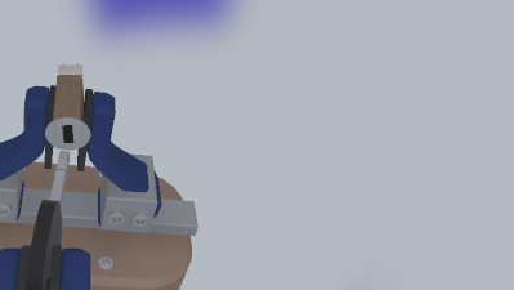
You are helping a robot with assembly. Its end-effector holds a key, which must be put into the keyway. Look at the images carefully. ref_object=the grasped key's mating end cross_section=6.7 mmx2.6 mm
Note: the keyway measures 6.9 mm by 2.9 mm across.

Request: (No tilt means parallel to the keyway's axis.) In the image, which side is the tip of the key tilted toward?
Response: Right
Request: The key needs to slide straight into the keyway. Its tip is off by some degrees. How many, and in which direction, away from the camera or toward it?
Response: 10 degrees, toward the camera.
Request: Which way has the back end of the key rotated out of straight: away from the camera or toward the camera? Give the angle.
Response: Away from the camera, 10°
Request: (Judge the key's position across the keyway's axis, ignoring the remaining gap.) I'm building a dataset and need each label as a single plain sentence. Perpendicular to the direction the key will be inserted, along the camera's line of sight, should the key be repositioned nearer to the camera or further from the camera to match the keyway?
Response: It should be repositioned nearer to the camera.
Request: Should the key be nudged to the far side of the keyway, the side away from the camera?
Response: No
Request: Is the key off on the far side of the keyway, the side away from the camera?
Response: Yes
